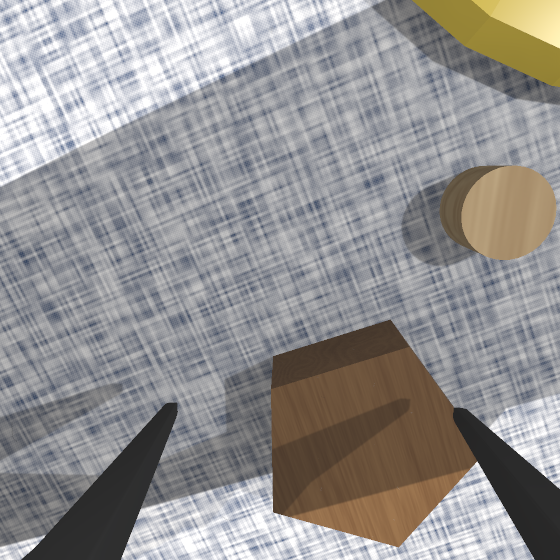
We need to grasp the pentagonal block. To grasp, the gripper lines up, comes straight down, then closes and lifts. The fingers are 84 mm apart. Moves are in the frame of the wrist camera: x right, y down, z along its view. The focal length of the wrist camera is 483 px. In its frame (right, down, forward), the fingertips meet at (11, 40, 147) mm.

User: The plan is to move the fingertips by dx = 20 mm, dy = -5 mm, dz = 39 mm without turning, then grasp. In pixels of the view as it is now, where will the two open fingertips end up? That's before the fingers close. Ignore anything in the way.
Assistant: (251, 367) and (470, 371)

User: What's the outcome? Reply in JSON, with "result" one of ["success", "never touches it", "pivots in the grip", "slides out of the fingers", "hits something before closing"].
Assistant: {"result": "success"}

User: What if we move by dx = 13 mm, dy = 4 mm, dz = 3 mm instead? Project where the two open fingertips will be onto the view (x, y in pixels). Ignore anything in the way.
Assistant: (220, 417) and (491, 422)

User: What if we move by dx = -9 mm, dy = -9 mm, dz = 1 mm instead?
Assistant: (148, 377) and (422, 382)

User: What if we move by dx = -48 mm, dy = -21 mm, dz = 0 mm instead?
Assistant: (19, 337) and (294, 342)
